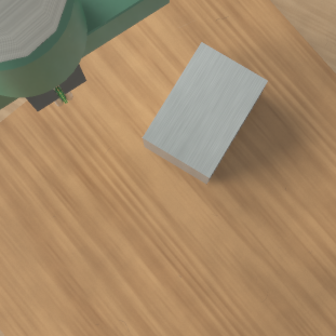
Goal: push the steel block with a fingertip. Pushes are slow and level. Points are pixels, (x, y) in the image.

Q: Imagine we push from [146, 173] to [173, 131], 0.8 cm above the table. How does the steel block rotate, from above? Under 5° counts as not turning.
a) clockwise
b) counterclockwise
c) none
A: a
